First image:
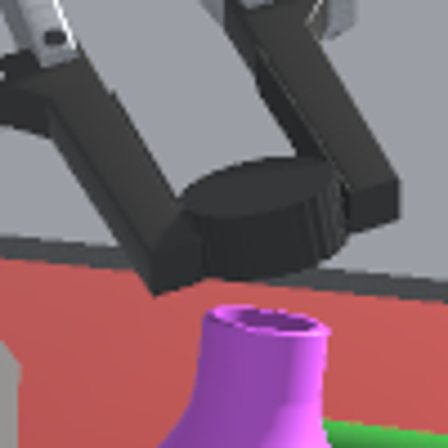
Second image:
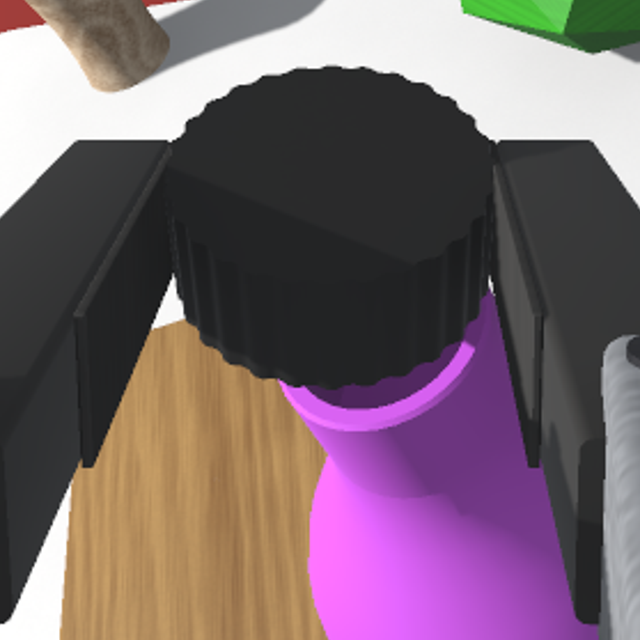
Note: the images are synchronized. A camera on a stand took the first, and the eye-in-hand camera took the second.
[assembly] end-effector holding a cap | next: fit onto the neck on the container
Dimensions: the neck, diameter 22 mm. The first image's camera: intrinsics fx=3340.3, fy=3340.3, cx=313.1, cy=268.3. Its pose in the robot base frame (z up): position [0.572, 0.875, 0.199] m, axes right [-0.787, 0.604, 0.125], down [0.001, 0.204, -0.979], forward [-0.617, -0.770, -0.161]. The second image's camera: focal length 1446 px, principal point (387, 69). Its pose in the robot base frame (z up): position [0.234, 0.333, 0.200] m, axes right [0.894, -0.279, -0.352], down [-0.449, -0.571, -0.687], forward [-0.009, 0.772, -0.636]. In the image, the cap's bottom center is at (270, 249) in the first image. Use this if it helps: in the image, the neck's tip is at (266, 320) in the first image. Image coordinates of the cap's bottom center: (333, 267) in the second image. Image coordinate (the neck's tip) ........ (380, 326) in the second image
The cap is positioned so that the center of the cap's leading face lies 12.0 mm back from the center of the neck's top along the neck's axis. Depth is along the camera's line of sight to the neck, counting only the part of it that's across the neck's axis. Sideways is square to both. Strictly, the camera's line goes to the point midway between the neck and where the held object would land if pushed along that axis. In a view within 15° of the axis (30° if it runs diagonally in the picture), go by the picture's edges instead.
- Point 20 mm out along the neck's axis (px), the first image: (280, 206)
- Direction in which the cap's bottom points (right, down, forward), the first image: [0.18, 0.91, 0.36]
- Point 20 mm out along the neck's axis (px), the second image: (298, 193)
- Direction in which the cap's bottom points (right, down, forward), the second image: [0.00, 0.80, 0.61]
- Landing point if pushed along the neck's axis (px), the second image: (381, 344)
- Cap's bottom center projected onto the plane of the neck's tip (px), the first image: (261, 317)
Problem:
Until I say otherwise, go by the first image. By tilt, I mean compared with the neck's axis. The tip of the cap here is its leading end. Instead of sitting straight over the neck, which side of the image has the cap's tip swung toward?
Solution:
Right
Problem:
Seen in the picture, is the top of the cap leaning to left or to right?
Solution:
left
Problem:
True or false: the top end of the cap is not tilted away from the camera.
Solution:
True
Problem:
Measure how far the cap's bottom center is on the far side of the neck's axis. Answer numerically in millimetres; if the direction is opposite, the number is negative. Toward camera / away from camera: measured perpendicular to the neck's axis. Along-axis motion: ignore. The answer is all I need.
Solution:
+1.9
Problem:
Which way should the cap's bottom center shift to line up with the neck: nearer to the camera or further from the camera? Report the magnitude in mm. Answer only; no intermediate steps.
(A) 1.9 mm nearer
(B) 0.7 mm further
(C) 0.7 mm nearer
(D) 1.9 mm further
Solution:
A
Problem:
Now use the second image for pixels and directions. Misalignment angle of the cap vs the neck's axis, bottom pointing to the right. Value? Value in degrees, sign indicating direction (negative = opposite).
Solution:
-21
